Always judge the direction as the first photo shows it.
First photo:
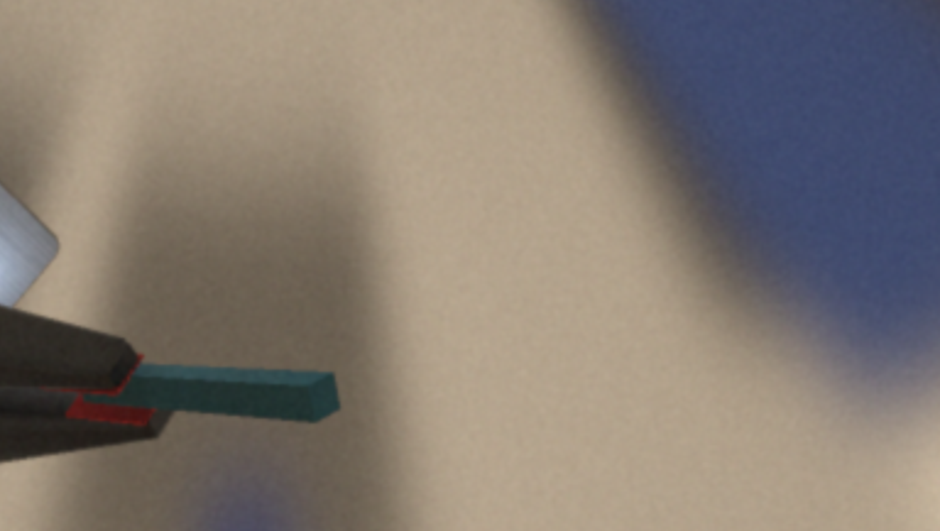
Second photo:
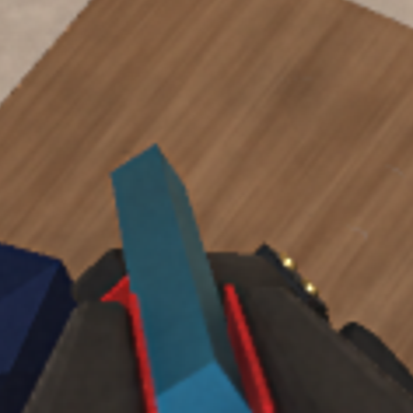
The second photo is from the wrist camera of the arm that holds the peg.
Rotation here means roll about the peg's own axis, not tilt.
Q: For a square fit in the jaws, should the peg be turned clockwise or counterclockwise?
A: Counterclockwise
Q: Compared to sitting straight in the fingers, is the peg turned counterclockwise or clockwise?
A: Clockwise
